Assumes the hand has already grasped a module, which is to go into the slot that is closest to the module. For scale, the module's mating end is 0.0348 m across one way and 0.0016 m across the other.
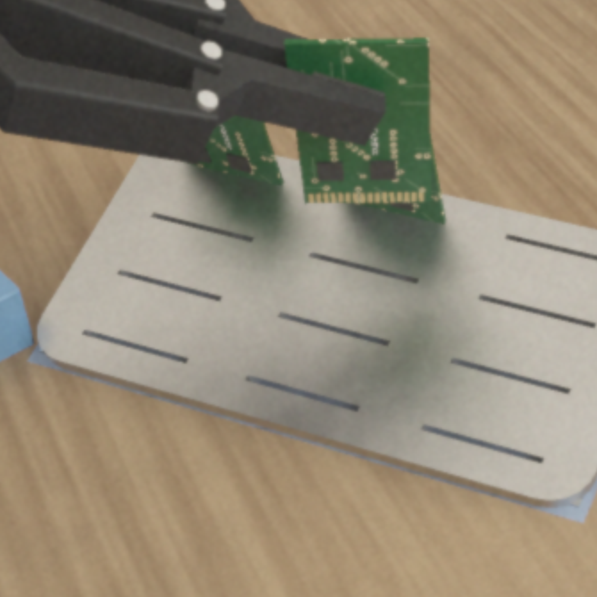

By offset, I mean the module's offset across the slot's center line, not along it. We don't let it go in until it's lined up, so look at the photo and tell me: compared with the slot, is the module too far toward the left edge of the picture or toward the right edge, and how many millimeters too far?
Toward the right edge, 6.2 mm
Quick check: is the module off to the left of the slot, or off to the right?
It's off to the right.
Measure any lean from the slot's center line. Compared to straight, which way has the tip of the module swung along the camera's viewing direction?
Toward the camera
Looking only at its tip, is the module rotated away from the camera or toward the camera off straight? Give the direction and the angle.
Toward the camera, 2°
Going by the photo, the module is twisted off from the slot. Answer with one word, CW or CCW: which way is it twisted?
CCW
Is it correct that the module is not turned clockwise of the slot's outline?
Yes
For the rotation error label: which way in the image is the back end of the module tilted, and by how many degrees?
Right, 7°
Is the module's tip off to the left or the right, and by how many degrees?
The left, 7°
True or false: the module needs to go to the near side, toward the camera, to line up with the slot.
False
